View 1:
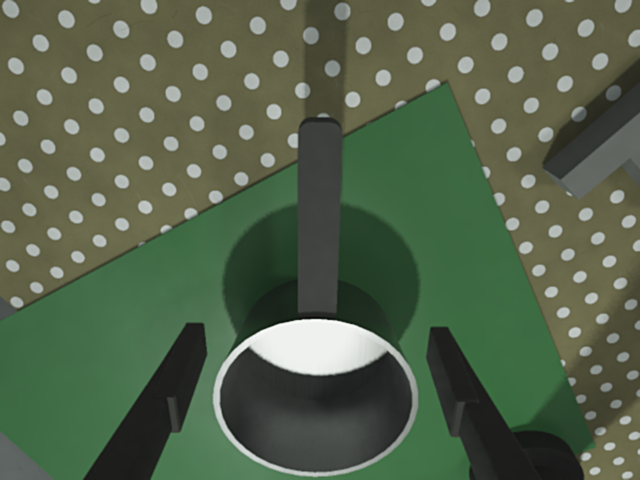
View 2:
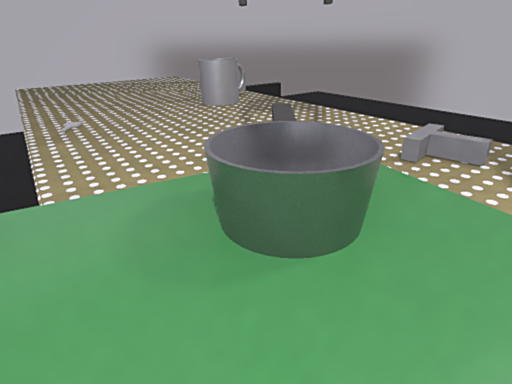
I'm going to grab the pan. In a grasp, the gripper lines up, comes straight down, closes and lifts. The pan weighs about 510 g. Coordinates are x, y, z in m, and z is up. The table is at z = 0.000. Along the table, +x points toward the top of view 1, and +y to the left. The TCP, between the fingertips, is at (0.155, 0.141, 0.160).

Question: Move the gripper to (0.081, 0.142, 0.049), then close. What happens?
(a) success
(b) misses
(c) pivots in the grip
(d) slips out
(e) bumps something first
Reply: e

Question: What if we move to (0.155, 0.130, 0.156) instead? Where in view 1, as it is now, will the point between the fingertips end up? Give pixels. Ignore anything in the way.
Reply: (349, 334)

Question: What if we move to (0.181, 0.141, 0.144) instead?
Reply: (317, 248)

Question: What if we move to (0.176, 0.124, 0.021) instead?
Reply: (348, 164)

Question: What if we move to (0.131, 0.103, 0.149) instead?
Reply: (418, 377)
